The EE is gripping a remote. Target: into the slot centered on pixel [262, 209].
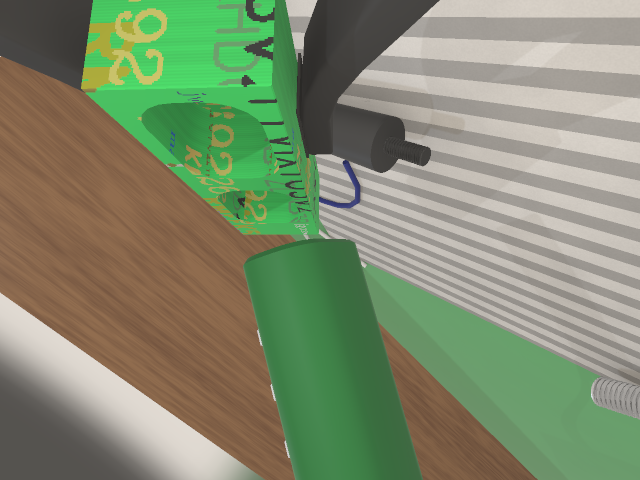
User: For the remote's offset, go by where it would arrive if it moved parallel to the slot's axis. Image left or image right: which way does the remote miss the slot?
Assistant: Image right
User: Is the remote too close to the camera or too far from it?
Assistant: Too close
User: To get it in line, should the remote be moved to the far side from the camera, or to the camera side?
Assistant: To the far side from the camera, 16.9 mm.
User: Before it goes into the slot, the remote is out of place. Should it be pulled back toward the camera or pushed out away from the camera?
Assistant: Pushed out
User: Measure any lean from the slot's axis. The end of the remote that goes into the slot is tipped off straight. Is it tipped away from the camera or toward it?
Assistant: toward
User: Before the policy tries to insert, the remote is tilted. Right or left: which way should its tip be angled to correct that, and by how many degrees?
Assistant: Right, 16 degrees
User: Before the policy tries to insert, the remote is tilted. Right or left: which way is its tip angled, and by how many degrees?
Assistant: Left, 16 degrees
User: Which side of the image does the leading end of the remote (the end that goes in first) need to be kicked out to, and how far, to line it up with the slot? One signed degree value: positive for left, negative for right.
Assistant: -16°
